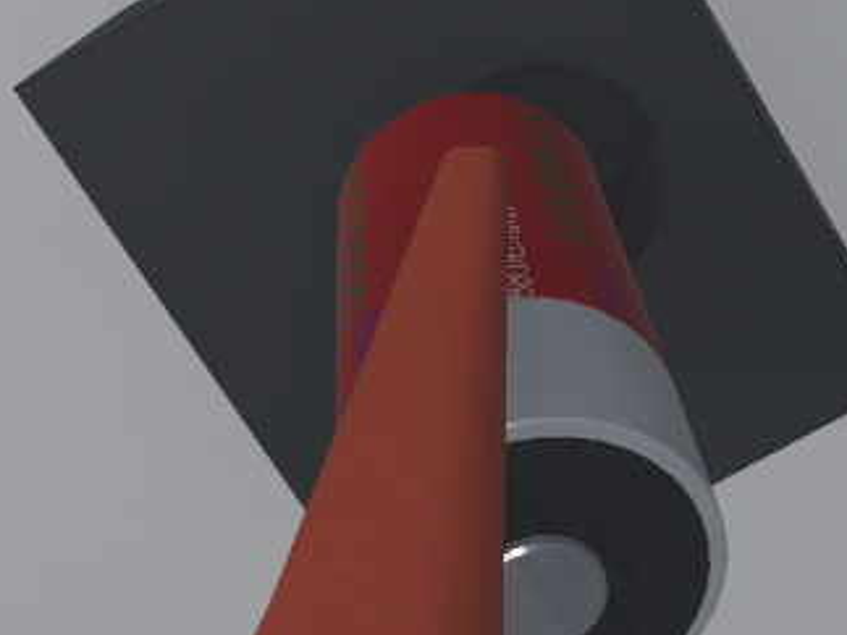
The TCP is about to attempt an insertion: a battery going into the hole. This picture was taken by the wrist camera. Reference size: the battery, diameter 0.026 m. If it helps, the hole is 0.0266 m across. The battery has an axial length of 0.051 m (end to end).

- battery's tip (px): [470, 210]
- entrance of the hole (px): [544, 183]
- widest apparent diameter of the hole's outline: 251 px
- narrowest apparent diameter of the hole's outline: 237 px
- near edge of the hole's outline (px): [557, 62]
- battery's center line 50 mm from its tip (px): [536, 588]
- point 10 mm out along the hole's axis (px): [543, 219]
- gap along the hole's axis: 8.0 mm
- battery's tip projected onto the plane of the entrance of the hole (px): [475, 182]
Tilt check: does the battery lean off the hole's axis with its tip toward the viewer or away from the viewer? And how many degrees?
toward, 7 degrees
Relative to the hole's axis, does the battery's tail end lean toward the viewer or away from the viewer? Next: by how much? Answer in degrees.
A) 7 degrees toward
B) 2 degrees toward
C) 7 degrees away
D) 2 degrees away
C
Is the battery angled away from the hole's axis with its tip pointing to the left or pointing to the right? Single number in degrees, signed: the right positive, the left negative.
-9
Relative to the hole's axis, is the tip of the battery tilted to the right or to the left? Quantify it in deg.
left, 9 degrees
